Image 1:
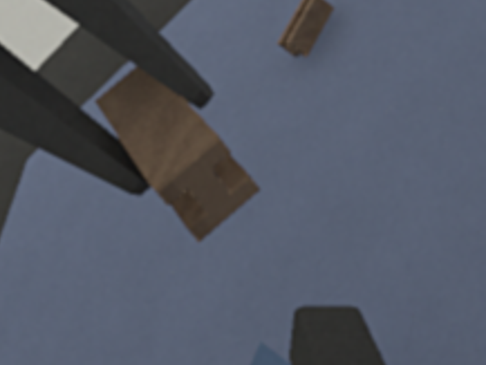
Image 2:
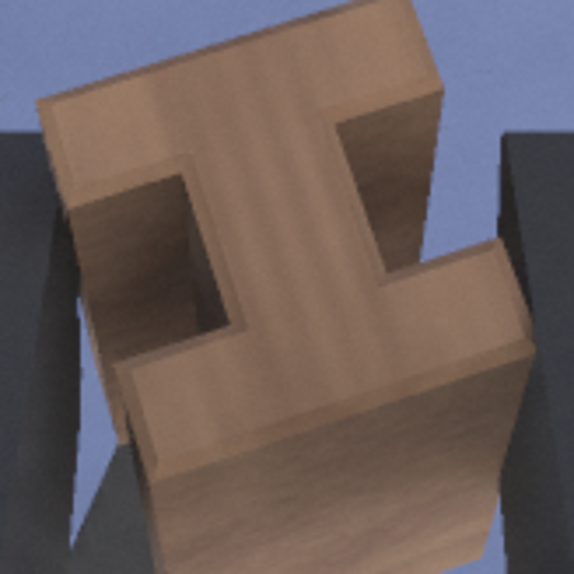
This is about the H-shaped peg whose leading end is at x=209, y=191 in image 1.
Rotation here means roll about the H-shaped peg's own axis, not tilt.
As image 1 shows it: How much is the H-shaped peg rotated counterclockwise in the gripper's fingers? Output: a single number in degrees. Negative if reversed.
-18
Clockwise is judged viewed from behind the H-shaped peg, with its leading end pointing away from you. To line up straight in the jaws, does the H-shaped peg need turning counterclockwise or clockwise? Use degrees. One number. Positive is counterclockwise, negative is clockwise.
-18
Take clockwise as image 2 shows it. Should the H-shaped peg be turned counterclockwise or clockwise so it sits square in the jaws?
Clockwise
